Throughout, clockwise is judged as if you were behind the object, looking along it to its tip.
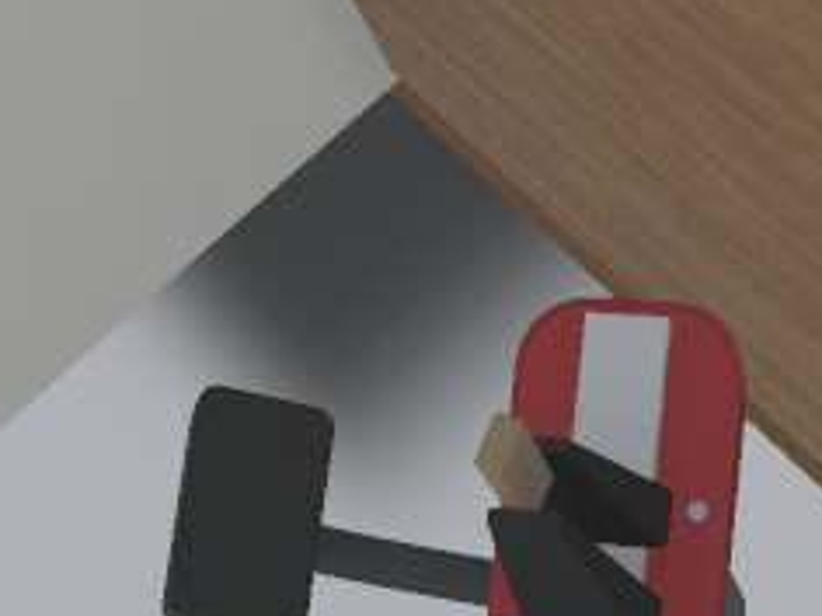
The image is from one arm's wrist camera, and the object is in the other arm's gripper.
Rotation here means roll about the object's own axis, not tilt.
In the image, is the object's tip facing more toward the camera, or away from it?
toward

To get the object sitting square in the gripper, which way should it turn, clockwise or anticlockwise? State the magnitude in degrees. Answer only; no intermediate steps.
clockwise, 16 degrees

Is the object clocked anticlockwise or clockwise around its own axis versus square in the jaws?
anticlockwise
